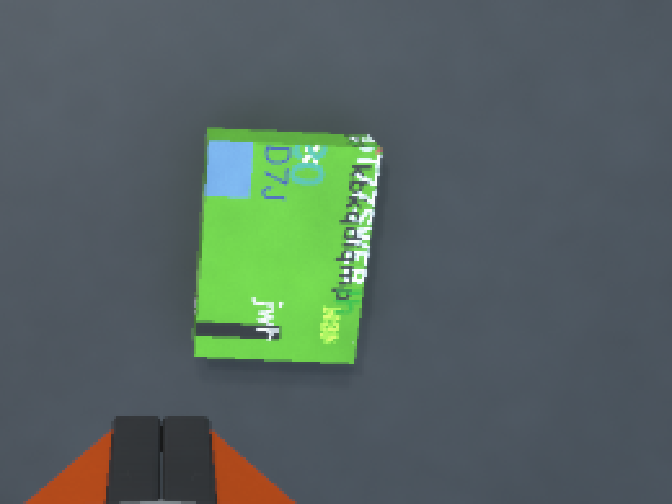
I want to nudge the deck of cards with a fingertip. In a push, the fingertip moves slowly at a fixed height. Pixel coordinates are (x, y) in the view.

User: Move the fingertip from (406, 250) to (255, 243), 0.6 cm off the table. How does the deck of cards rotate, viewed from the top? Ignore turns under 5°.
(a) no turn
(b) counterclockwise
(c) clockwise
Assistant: a

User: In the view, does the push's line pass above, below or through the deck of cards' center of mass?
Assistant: Through it

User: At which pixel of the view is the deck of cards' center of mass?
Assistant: (281, 247)

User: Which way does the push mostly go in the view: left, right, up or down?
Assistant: left
